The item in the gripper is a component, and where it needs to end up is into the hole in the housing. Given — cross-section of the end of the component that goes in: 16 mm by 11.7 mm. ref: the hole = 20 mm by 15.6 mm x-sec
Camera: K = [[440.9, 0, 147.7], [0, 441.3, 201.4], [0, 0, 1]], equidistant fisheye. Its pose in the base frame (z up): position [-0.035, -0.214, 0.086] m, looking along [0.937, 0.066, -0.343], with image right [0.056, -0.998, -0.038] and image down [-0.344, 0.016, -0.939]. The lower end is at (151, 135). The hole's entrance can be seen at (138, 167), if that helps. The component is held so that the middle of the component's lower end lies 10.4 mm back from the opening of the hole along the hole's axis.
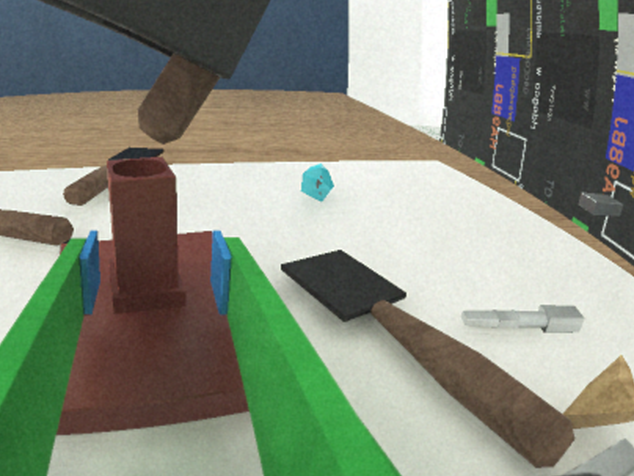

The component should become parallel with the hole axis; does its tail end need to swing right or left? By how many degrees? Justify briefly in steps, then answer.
Lower end at (151, 135)
10 mm back along its center line: (170, 105)
If it were straight, that would be at (150, 100)
The difference has a component of 20.2 px right
At about 3.59 px/mm, that's 20.2 / 3.59 = 5.6 mm
Its tail end leans asin(5.6 / 10) = 34° that way, so its lower end points left
So: 34° left

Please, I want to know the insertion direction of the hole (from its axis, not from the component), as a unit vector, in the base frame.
[0.00, 0.00, -1.00]

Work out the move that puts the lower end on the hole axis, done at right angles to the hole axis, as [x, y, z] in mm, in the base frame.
[3.8, 4.3, 0.0]

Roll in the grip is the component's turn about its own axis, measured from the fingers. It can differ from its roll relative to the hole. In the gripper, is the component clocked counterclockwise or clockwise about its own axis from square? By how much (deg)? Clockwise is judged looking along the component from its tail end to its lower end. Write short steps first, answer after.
Across its lower end, its midline runs from (142, 131) to (159, 139)
Square in the fingers, that would run from (140, 129) to (161, 141)
So it's rolled about 27° counterclockwise
So: 27° counterclockwise

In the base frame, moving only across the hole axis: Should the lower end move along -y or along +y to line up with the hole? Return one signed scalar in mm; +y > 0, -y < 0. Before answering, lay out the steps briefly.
Move right ≈ -4.0 mm, along [0.07, -1.00, 0.00]
Move to the far side ≈ 4.1 mm, along [1.00, 0.07, 0.00]
y: -4.0 × -1.0 + 4.1 × 0.07 = 4.3 mm
So: 4.3

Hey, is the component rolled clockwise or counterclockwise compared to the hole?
counterclockwise

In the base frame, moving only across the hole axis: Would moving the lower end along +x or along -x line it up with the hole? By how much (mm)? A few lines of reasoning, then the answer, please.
Move right ≈ -4.0 mm, along [0.07, -1.00, 0.00]
Move to the far side ≈ 4.1 mm, along [1.00, 0.07, 0.00]
x: -4.0 × 0.07 + 4.1 × 1.0 = 3.8 mm
So: 3.8 mm +x

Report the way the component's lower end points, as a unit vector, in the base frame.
[-0.05, 0.56, -0.83]

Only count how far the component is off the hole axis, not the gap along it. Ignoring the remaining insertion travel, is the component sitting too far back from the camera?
No.

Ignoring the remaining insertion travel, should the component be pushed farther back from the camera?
Yes.

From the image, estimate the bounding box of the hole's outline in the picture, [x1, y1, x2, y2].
[112, 159, 166, 177]

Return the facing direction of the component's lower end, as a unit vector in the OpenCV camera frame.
[-0.53, 0.80, 0.27]

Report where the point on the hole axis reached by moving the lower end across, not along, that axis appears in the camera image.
(137, 133)

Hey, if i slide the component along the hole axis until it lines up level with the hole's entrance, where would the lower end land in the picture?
(152, 170)

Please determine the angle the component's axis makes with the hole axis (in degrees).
34

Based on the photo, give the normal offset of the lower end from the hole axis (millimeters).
5.7
